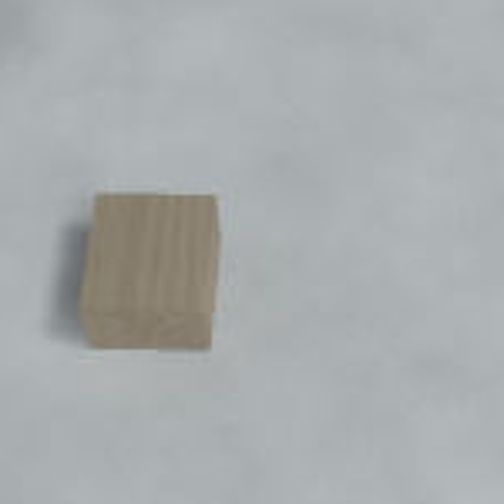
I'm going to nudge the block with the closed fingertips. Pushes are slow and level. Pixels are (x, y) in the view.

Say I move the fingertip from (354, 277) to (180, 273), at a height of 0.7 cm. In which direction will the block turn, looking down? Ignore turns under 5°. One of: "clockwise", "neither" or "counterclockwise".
neither
